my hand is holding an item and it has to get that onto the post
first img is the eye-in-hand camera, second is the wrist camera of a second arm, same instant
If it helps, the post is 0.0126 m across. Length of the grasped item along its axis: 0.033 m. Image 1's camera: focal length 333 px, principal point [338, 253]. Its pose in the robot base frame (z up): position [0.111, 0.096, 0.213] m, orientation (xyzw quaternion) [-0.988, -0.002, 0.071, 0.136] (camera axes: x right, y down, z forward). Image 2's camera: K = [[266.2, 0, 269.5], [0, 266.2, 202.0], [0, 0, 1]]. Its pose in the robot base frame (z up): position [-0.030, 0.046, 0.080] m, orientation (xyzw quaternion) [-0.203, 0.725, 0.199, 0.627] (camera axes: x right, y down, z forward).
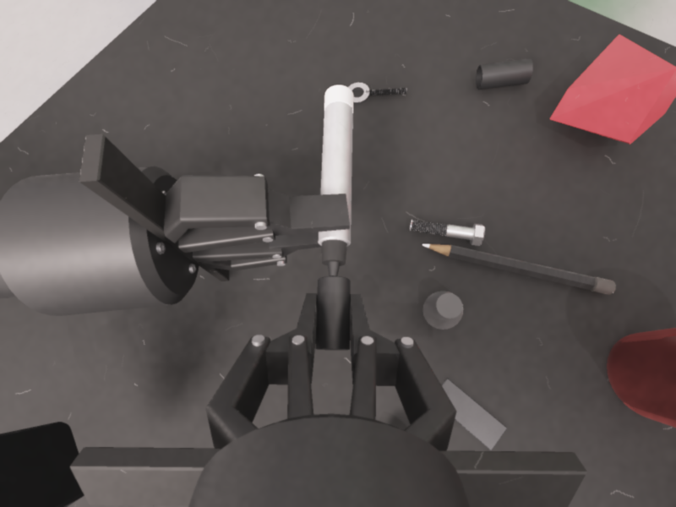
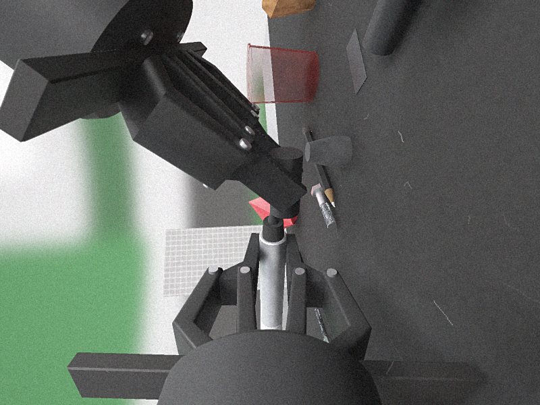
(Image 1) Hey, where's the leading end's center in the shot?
[333, 280]

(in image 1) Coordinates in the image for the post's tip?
[333, 276]

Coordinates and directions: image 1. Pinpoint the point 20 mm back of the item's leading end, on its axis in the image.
[333, 321]

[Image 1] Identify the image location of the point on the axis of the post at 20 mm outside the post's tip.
[331, 319]

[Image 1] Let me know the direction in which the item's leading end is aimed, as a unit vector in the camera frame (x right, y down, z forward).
[0.01, -0.95, 0.32]

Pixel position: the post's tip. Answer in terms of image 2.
[273, 211]

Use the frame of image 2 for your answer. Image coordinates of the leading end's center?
[284, 210]

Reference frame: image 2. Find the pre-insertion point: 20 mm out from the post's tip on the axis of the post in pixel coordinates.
[274, 178]

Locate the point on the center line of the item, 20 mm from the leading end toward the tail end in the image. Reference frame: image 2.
[285, 177]

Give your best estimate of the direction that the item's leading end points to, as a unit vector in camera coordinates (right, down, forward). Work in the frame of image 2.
[0.00, 0.84, 0.54]

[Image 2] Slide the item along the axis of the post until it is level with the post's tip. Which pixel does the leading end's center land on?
[284, 211]

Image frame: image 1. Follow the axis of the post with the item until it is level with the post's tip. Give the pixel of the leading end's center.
[333, 279]

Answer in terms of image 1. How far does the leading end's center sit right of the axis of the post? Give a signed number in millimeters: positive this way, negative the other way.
0
